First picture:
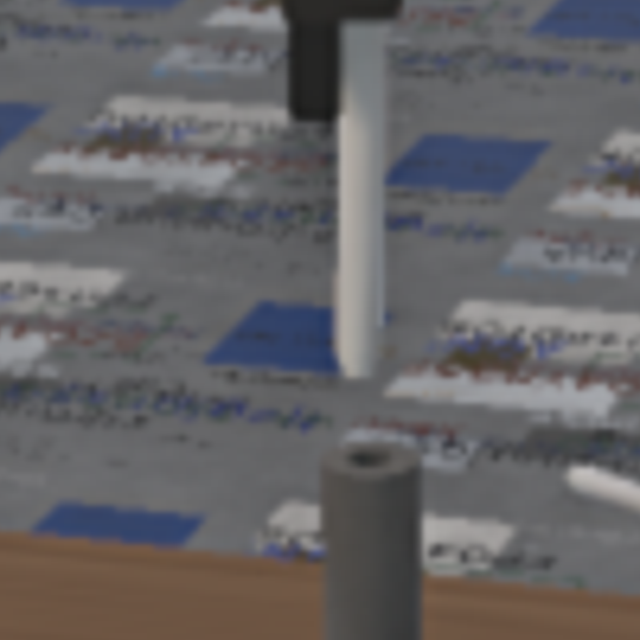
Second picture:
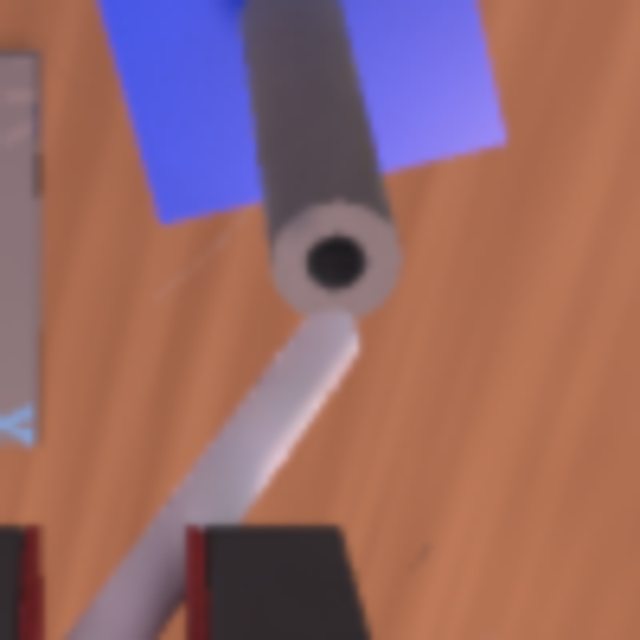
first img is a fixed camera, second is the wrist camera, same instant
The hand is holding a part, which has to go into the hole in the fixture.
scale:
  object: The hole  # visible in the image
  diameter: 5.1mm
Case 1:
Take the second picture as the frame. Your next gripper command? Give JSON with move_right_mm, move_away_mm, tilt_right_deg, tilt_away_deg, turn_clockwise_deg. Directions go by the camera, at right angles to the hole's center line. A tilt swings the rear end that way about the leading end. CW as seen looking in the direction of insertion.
{"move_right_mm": 0.7, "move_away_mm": -1.2, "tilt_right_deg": 21, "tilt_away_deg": 4, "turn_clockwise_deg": 0}
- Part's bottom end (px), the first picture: (358, 377)
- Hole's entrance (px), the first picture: (370, 458)
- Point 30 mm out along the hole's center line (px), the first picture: (368, 190)
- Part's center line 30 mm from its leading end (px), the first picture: (364, 94)
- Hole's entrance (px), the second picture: (336, 262)
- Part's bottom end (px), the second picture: (339, 325)
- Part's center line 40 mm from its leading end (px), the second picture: (160, 570)
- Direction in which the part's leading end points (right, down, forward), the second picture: [0.37, -0.39, 0.84]
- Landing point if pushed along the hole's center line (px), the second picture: (330, 277)
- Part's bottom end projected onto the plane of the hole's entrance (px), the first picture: (359, 456)
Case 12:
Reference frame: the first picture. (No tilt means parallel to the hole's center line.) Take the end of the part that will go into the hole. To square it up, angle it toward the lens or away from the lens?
Away from the lens
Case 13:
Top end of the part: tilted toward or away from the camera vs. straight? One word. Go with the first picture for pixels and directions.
away
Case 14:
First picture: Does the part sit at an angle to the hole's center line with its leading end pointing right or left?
Left
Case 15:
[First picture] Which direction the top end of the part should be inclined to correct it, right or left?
It should be inclined to the left.
